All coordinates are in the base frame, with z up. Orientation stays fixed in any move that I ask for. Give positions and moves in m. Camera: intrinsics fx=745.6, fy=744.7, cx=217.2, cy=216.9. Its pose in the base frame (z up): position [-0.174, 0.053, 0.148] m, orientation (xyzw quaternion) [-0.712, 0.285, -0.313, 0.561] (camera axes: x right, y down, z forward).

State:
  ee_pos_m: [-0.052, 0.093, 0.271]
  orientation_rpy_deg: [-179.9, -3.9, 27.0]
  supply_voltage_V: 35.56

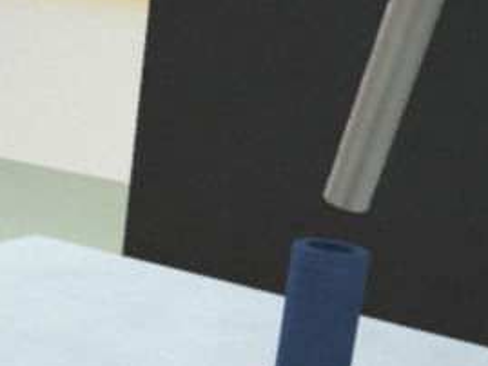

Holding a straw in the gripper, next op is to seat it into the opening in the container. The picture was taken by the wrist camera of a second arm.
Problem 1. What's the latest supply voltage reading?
35.56 V

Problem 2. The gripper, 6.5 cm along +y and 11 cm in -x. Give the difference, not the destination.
[-0.110, 0.065, 0.000]
